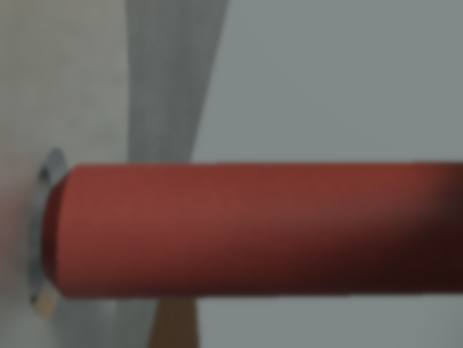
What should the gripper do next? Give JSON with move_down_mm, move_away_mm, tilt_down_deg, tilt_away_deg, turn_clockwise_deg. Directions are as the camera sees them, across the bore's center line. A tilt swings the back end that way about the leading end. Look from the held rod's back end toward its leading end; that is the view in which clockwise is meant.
{"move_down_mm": 0.2, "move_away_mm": 0.1, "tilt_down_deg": 0, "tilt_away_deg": 0, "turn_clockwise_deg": 0}
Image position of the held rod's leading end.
(52, 231)
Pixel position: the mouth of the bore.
(50, 233)
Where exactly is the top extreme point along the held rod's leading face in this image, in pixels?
(56, 184)
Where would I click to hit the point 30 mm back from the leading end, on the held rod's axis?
(368, 228)
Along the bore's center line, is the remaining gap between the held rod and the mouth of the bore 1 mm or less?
yes
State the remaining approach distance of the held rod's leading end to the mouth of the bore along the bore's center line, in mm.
0.2 mm
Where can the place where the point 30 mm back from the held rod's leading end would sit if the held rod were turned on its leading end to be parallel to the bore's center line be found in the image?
(368, 226)
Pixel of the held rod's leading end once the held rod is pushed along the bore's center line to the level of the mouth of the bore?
(50, 231)
